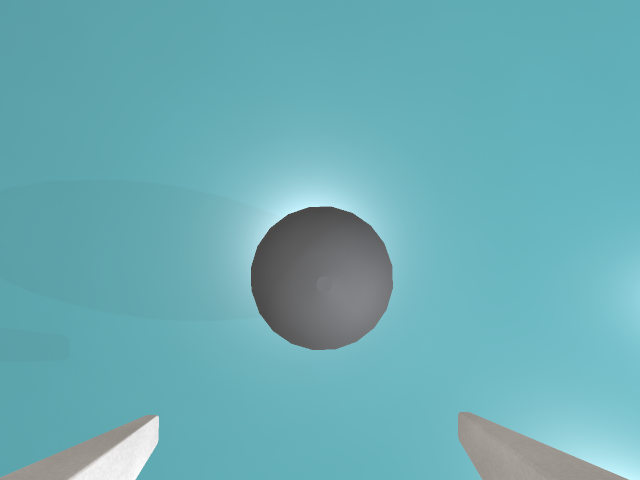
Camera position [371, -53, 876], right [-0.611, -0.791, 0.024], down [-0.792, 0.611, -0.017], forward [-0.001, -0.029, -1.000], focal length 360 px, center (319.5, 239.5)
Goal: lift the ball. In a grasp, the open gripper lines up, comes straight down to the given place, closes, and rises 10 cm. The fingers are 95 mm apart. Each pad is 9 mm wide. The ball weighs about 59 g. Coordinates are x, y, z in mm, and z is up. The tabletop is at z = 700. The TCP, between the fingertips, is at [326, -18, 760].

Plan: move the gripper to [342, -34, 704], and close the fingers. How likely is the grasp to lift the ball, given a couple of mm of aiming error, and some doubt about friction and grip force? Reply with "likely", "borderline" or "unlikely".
borderline

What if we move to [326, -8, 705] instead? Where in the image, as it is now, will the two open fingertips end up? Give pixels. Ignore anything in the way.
[192, 381] and [394, 379]

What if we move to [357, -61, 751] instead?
[216, 262] and [490, 263]
